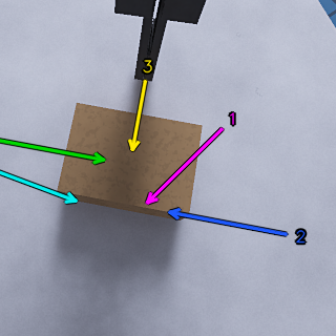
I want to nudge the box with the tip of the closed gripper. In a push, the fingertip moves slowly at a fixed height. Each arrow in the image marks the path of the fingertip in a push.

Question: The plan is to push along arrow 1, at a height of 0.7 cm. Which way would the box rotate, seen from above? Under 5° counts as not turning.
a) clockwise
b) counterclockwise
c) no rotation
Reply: a
